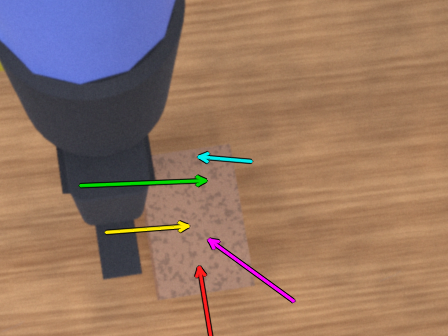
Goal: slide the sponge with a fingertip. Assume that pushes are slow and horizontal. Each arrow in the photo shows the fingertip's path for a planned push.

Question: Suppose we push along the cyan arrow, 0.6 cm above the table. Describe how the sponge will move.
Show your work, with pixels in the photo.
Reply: The push goes from (251, 161) to (199, 156).
In the photo, it goes mostly left.
The center of mass is at (192, 224).
The push's line passes above the center of mass.
Pushing left, above the center of mass, turns it counterclockwise.
Answer: It slides, and turns counterclockwise by about 20° (seen from above).
